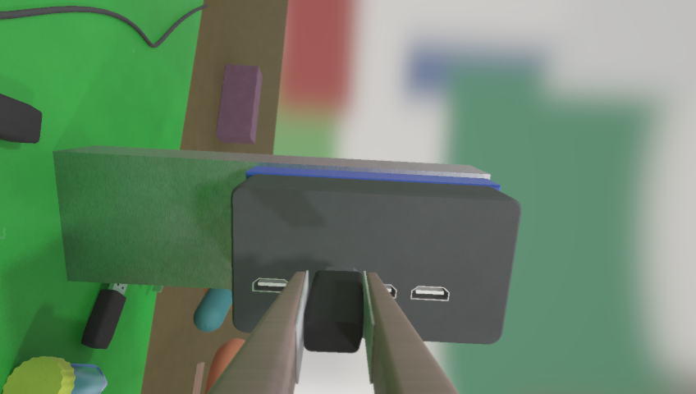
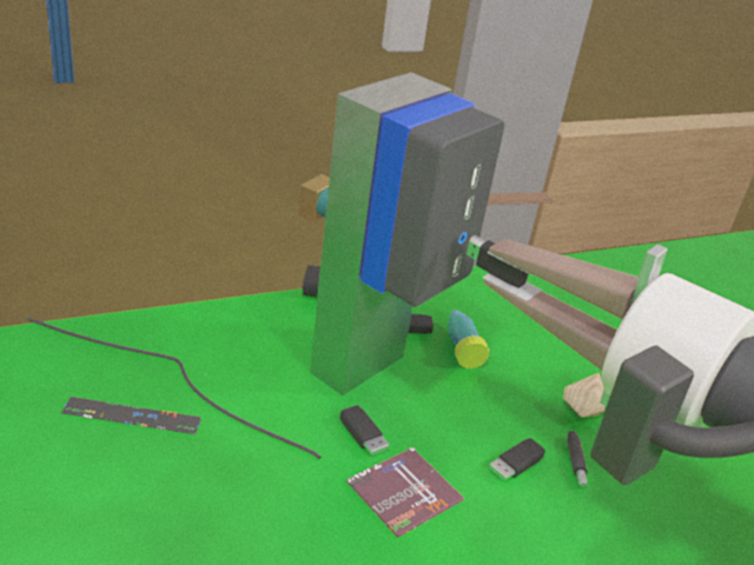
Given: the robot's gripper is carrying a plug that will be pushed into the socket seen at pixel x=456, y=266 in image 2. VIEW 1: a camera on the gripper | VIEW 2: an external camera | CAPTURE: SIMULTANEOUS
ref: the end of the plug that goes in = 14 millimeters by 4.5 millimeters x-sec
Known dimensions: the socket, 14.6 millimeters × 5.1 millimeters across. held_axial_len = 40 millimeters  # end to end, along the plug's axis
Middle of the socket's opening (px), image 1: (271, 285)
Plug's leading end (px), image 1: (340, 272)
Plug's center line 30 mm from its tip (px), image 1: (334, 317)
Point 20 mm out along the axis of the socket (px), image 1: (260, 310)
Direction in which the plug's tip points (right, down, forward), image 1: [0.03, -0.23, 0.97]
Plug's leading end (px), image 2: (469, 246)
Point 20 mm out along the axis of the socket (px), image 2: (481, 280)
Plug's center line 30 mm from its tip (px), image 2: (511, 268)
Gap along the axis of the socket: 14 mm
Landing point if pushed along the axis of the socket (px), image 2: (451, 236)
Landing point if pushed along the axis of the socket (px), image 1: (340, 258)
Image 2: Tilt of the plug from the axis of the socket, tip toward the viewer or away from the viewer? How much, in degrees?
Toward, 1.7°
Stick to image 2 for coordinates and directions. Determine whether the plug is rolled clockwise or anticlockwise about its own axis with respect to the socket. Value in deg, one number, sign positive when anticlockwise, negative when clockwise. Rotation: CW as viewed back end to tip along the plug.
1.8
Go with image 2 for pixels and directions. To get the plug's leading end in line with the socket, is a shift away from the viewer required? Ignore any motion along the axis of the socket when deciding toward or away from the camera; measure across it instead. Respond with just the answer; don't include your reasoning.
Yes
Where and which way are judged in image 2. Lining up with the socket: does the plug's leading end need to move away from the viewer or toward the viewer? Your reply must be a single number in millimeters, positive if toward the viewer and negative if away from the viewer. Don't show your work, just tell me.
-26
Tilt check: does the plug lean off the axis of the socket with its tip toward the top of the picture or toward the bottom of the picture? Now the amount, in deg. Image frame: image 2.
Up, 1.1°
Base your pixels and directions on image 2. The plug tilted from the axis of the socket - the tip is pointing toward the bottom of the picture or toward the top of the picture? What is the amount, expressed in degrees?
Up, 1.1°
